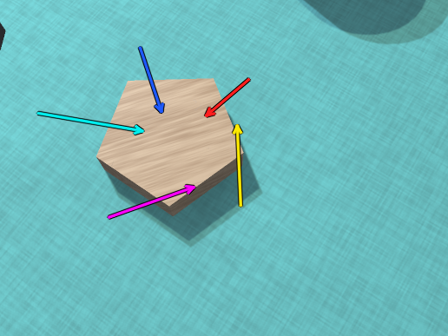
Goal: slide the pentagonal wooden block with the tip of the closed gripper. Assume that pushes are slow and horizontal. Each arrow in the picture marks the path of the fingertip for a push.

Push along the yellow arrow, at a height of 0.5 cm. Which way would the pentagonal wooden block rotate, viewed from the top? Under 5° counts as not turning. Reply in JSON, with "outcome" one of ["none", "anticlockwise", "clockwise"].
{"outcome": "anticlockwise"}

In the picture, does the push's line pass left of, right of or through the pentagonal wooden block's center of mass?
Right of it

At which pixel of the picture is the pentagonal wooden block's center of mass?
(171, 140)

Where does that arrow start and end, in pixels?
From (240, 205) to (237, 125)
